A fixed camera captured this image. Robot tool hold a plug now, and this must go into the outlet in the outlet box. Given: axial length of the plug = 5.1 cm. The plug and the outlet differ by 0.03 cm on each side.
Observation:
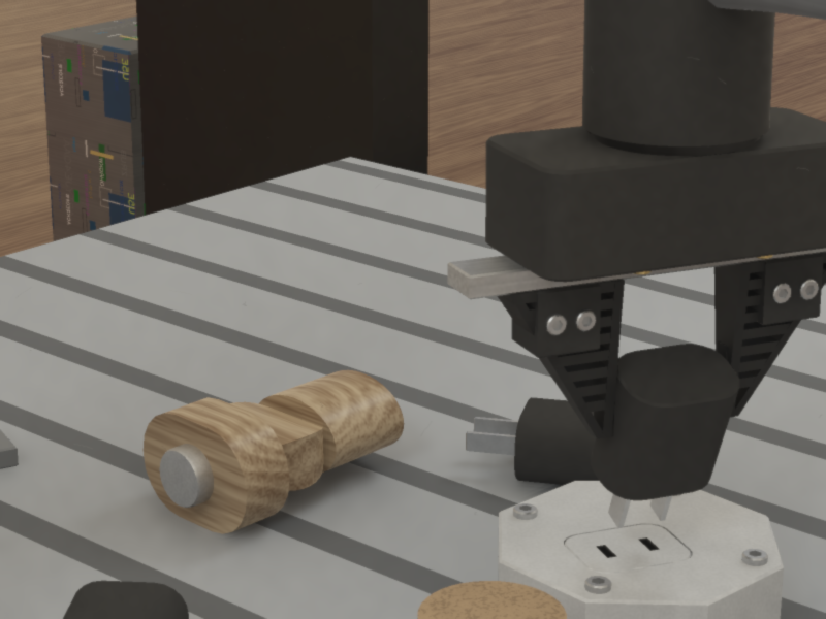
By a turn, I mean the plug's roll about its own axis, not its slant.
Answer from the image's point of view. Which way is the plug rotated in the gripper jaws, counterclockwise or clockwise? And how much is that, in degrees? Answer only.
0 degrees
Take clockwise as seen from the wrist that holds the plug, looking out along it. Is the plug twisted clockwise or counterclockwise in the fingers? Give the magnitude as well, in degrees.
0 degrees
